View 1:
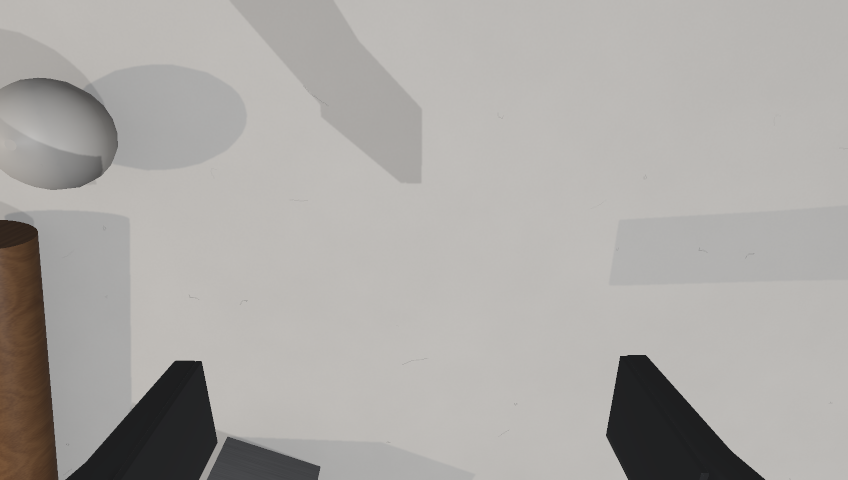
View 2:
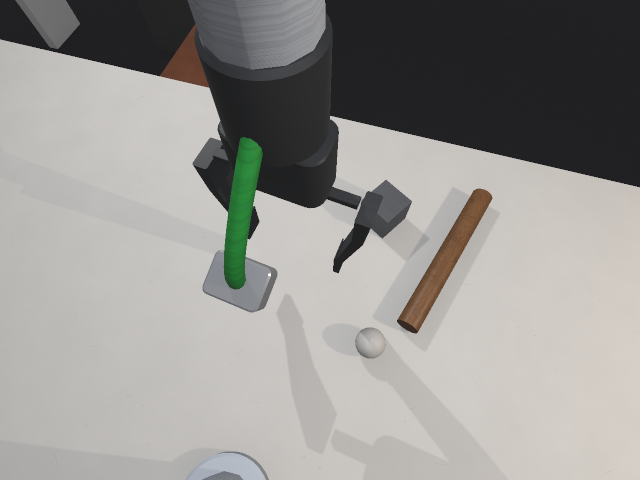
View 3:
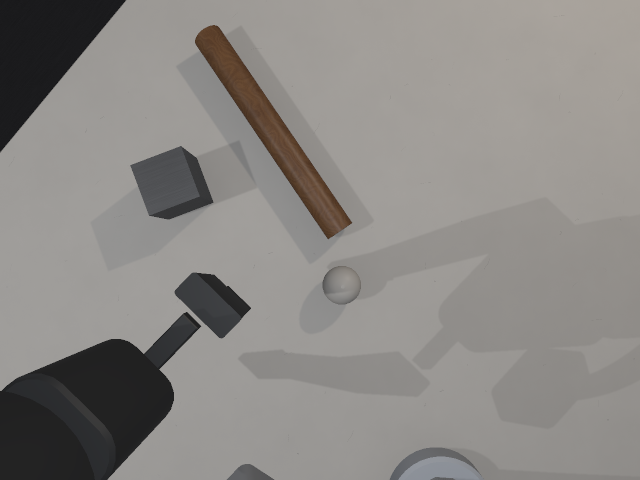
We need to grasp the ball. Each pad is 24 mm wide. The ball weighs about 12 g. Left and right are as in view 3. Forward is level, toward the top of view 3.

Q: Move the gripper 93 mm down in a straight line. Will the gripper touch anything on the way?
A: Yes.
